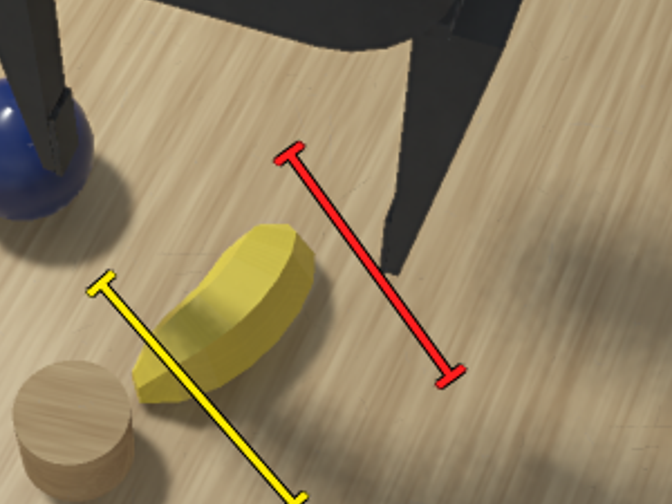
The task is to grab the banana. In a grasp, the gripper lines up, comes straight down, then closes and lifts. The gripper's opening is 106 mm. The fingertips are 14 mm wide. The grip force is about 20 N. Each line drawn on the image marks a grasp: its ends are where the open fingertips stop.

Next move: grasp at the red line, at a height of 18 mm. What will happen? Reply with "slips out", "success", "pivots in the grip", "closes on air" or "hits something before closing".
closes on air
